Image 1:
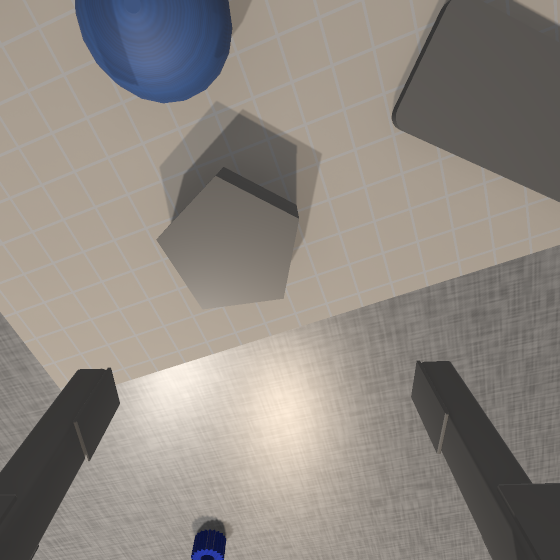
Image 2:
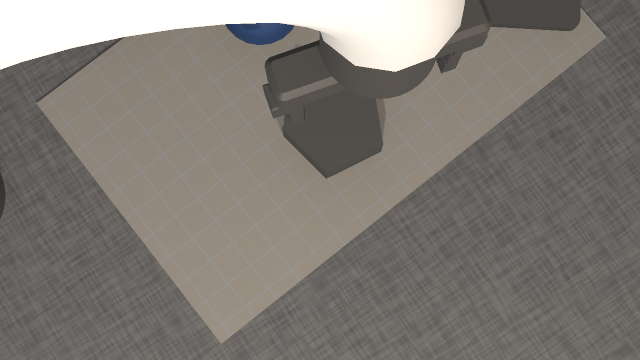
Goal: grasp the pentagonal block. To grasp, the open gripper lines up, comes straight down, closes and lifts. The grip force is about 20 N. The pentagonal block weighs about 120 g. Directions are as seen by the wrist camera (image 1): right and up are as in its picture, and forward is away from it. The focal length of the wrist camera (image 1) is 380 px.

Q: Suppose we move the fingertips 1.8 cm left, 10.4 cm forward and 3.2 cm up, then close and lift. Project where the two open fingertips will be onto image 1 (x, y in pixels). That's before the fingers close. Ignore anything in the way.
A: (161, 283) and (322, 279)

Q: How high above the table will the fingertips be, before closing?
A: 2.6 cm

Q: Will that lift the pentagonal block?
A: Yes

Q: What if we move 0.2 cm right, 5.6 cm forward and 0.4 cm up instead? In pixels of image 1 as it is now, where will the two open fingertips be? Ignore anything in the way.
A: (170, 343) and (375, 338)

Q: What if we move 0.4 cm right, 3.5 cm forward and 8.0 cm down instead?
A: (161, 555) and (393, 551)
